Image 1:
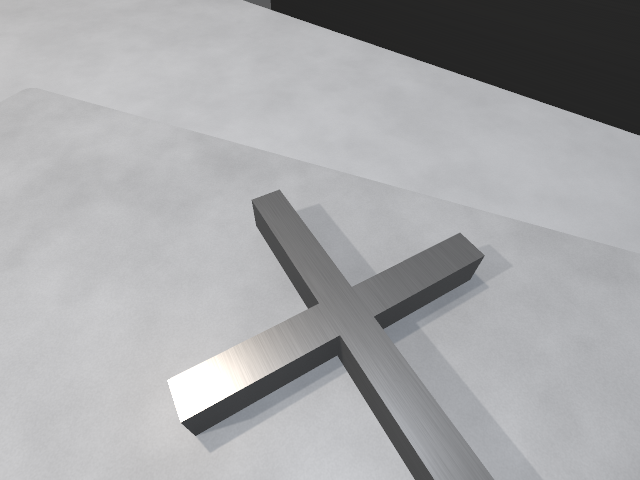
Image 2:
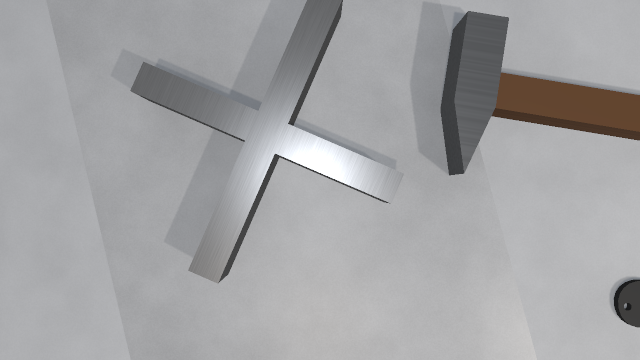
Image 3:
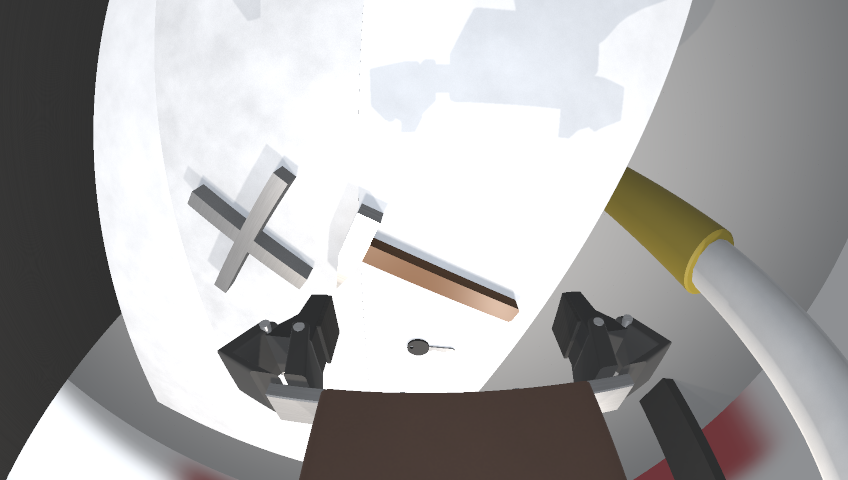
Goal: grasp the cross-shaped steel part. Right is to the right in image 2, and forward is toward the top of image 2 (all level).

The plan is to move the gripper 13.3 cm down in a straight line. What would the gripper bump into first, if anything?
The hammer
